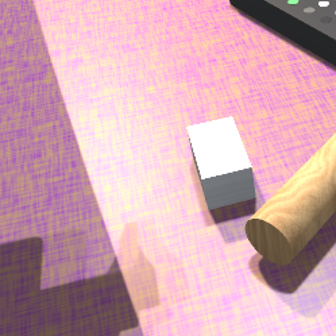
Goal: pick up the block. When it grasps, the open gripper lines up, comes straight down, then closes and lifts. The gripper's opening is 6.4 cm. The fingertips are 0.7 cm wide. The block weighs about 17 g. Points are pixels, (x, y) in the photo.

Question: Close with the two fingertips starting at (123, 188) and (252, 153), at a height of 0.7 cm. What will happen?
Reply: It's held firmly, and lifts cleanly.
